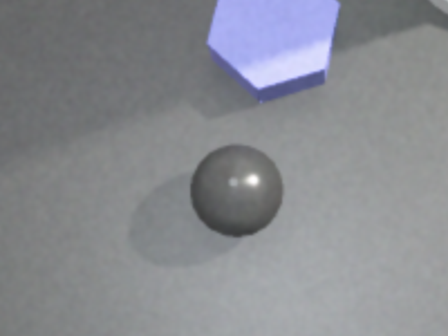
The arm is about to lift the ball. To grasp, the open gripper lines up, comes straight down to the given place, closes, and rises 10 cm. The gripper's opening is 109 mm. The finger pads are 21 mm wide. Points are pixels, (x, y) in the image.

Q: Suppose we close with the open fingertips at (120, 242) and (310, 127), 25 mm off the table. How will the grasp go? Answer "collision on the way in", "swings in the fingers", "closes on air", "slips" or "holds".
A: holds
